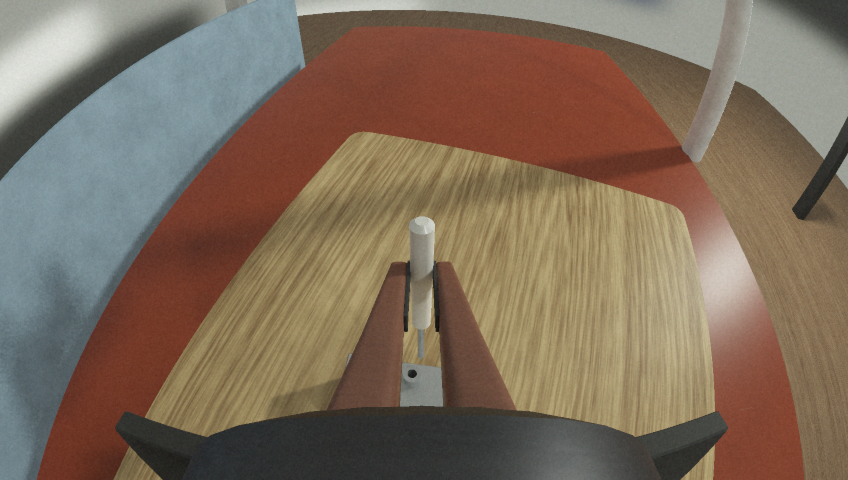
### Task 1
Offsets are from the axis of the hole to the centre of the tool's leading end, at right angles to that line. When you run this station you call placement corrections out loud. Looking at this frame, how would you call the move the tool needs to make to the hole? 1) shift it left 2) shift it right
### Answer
1
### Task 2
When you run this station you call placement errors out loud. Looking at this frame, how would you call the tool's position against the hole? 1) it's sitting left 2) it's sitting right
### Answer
2
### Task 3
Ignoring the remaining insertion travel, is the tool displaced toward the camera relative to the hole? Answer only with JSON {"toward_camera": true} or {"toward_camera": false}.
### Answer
{"toward_camera": false}
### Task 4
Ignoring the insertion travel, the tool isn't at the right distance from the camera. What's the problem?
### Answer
It's too far from the camera.
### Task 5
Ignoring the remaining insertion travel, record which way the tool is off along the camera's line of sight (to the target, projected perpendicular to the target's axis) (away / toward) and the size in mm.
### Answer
Away, 7.6 mm
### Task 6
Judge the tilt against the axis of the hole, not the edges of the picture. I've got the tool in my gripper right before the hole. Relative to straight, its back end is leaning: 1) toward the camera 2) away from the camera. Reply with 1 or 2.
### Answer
2
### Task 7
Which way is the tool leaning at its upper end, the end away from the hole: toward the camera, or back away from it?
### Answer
Back away from it
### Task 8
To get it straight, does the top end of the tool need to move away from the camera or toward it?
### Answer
Toward
